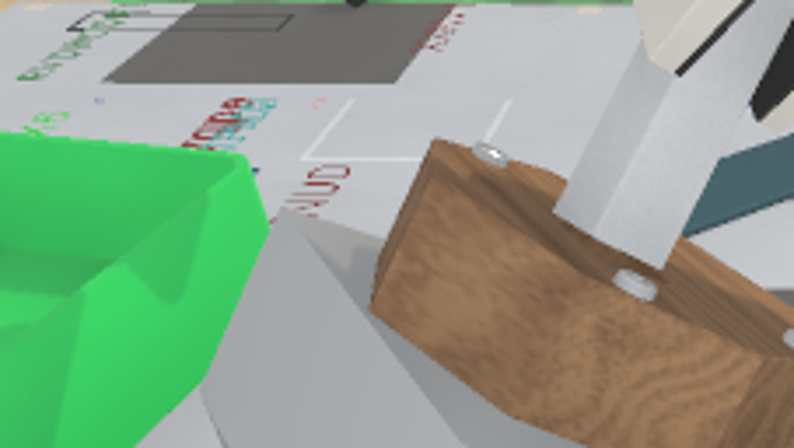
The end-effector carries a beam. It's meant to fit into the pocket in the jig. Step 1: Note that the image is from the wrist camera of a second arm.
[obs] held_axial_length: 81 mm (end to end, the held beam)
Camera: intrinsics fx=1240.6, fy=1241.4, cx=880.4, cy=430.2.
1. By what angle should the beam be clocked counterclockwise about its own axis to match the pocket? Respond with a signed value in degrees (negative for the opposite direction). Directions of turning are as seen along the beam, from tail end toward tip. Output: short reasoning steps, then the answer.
Across its tip, its midline runs from (571, 223) to (640, 258)
Matched to the pocket, that would run from (572, 224) to (640, 257)
So it's rolled about 1° clockwise
Answer: 1
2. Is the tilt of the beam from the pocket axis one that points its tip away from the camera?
no
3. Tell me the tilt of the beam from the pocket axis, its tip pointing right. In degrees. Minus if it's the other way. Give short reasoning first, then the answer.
Tip at (607, 241)
30 mm back along its center line: (690, 80)
If it were straight, that would be at (689, 78)
The difference has a component of 1.6 px right
At about 6.32 px/mm, that's 1.6 / 6.32 = 0.3 mm
Its tail end leans asin(0.3 / 30) = 1° that way, so its tip points left
Answer: -1
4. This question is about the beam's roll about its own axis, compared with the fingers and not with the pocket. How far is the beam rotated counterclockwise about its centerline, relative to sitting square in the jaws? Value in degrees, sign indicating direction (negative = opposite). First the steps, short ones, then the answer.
Across its tip, its midline runs from (571, 223) to (640, 258)
Square in the fingers, that would run from (571, 223) to (640, 258)
So it's rolled about 0°
Answer: 0
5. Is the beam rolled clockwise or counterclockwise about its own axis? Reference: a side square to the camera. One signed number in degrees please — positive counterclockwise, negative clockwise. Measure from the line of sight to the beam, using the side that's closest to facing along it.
33
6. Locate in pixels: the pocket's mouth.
(616, 252)
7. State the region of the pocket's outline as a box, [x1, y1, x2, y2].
[557, 220, 674, 285]
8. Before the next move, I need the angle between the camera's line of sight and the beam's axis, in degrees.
88°
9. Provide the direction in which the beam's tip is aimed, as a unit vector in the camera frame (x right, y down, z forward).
[-0.47, 0.88, 0.07]
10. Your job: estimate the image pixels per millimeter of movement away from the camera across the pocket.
1.1
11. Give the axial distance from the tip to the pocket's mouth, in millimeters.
1.5 mm
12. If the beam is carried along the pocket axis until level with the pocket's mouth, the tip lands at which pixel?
(603, 249)
